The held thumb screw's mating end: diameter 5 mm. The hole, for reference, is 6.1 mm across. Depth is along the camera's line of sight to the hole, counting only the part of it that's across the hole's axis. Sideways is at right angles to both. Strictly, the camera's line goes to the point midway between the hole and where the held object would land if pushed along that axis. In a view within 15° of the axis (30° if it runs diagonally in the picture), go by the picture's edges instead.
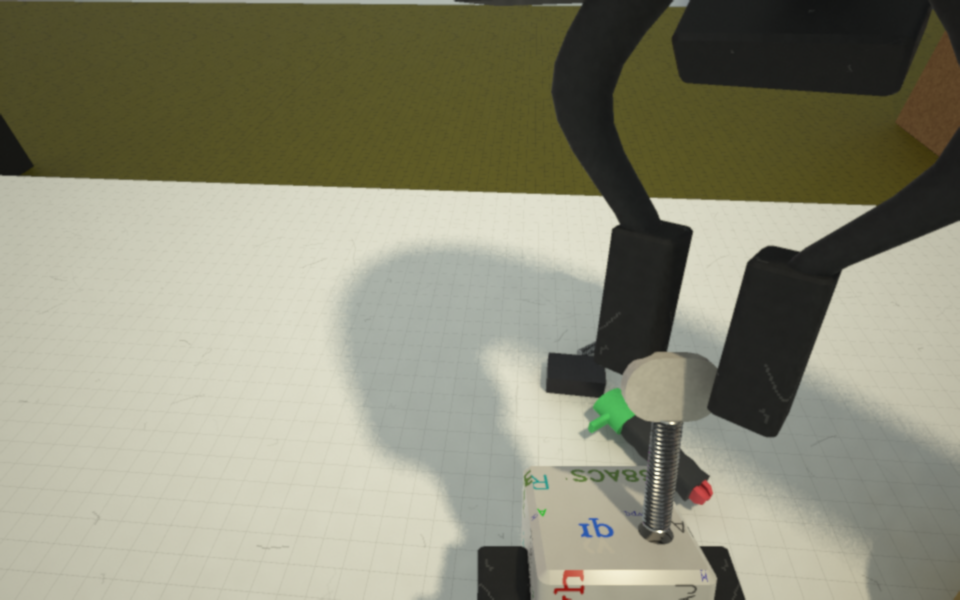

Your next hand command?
It's lined up and straight, so push it straight in.
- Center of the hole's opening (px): (655, 532)
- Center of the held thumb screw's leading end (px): (655, 523)
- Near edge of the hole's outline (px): (654, 543)
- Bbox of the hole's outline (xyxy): [637, 520, 673, 544]
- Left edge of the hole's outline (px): (637, 527)
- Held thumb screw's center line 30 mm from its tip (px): (673, 366)
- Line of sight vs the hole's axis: 52°
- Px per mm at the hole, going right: 6.1
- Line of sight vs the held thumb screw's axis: 52°
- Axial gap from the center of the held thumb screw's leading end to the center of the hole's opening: 2 mm
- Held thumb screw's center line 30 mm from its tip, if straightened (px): (673, 366)
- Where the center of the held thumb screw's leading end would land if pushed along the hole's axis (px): (654, 533)
